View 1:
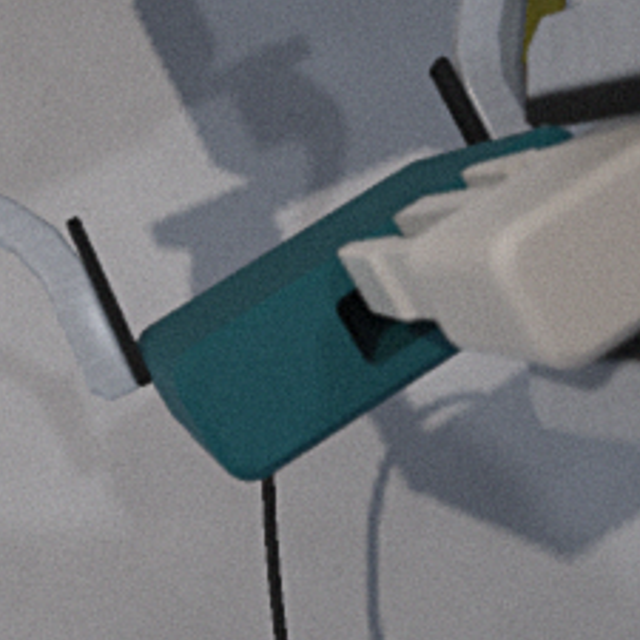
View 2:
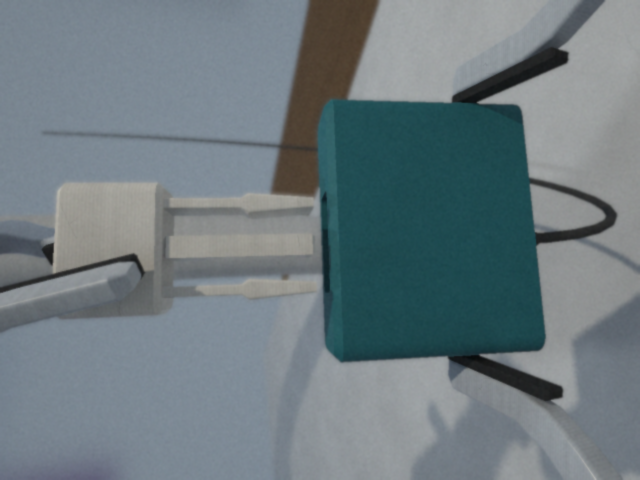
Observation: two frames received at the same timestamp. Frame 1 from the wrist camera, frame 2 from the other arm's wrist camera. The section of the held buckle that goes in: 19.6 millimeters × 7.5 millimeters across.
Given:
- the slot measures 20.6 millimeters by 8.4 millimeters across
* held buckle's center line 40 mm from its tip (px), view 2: (91, 251)
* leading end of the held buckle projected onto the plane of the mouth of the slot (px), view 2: (329, 245)
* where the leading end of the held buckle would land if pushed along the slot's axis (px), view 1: (414, 238)
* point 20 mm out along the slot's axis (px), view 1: (511, 291)
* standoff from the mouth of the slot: 3.1 mm

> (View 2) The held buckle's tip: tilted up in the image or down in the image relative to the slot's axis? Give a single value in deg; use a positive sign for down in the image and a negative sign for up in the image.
-0.1

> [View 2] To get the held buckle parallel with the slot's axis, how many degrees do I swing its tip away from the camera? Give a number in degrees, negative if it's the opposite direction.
-0.2
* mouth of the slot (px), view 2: (325, 242)
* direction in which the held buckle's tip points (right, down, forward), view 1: [-0.14, -0.01, 0.99]
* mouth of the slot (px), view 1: (429, 286)
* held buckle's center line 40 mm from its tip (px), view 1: (636, 222)

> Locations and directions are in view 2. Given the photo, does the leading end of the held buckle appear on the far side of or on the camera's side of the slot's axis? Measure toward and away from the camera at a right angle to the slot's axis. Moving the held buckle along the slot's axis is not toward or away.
camera's side

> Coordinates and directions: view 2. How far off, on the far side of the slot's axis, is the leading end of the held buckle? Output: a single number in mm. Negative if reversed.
-5.4

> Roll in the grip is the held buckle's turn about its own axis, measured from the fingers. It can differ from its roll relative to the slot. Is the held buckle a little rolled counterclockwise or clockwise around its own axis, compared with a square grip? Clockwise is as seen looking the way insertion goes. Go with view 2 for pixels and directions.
counterclockwise
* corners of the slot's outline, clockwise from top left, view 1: (330, 303), (488, 203), (526, 270), (370, 371)
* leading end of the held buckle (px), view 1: (425, 238)
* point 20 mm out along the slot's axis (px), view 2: (227, 244)
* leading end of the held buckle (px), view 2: (313, 246)
